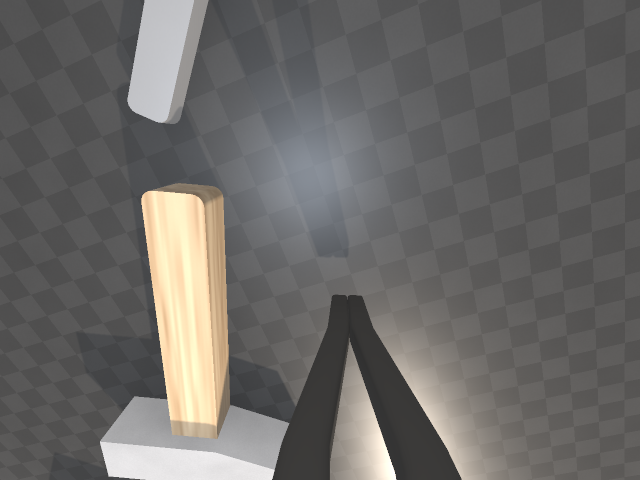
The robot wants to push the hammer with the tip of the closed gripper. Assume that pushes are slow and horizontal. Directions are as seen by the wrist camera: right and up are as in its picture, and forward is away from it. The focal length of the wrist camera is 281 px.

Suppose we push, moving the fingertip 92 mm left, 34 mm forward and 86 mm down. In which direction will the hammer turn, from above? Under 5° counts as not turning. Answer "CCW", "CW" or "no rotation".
CCW
